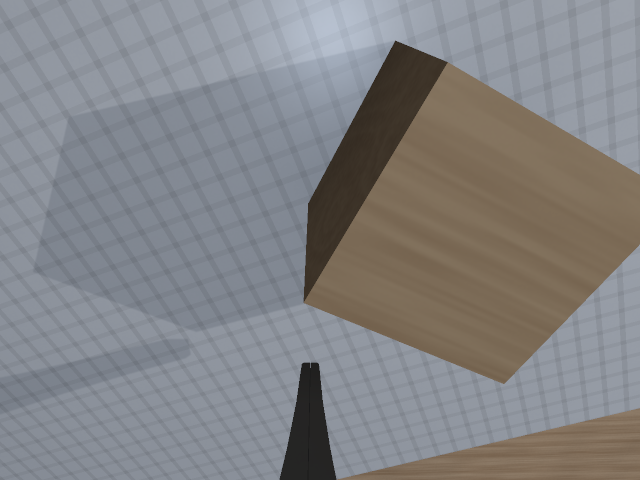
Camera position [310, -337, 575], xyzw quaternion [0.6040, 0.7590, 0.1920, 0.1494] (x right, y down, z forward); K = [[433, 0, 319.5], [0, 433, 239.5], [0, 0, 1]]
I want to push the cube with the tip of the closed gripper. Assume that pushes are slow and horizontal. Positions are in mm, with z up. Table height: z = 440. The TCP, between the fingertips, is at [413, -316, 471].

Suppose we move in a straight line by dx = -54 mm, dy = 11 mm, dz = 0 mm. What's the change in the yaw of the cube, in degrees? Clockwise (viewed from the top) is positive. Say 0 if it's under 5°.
10

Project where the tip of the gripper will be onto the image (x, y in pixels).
[393, 236]

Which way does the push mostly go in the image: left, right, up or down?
up

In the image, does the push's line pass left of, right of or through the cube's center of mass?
Left of it

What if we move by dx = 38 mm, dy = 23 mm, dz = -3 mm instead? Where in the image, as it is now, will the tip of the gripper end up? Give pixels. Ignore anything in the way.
[347, 447]
